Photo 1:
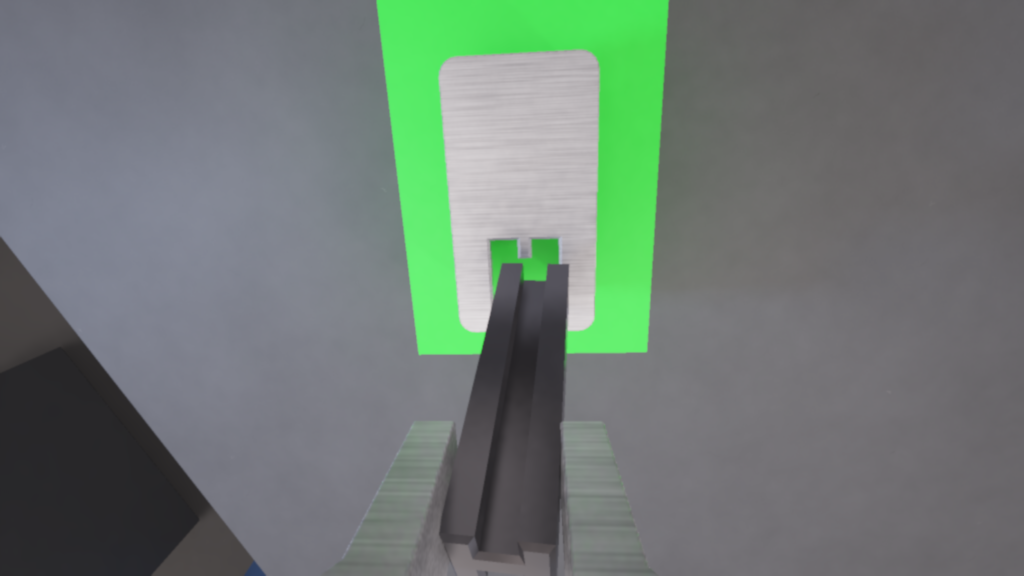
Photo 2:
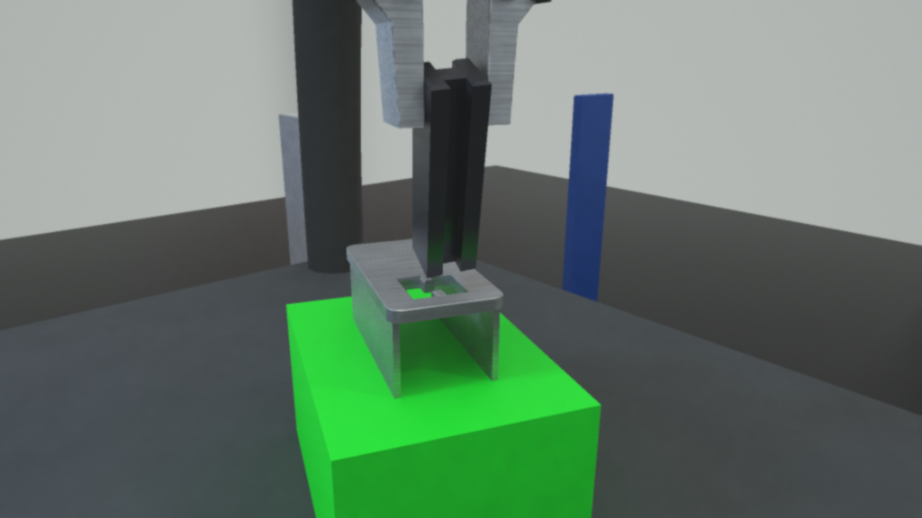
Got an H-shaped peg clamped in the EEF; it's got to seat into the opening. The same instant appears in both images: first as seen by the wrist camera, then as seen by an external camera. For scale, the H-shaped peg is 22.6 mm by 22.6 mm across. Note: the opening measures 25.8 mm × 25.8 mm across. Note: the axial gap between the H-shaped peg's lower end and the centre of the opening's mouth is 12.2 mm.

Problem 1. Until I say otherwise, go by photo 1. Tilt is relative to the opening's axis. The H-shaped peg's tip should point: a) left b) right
a

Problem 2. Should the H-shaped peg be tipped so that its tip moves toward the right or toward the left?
Its tip should move toward the left.

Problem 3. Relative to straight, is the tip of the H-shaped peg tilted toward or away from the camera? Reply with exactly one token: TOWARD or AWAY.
TOWARD

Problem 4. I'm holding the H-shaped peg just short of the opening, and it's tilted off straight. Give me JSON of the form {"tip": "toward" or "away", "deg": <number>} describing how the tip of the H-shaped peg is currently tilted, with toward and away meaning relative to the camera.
{"tip": "toward", "deg": 21}

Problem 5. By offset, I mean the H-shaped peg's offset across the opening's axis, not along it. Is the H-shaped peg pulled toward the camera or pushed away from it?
pushed

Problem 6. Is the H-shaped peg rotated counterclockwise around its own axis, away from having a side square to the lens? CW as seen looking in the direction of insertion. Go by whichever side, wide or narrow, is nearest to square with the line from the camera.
yes
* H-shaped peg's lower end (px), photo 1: [536, 287]
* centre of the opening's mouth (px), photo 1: [525, 273]
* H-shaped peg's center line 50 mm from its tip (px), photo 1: [521, 406]
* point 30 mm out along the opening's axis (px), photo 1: [522, 301]
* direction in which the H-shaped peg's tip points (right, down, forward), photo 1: [0.13, -0.64, 0.76]
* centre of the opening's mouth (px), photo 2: [433, 284]
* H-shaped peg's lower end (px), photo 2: [443, 259]
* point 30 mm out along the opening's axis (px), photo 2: [432, 221]
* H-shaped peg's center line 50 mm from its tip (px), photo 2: [447, 163]
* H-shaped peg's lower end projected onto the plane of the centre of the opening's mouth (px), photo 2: [443, 284]
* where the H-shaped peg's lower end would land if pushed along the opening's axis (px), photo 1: [537, 276]
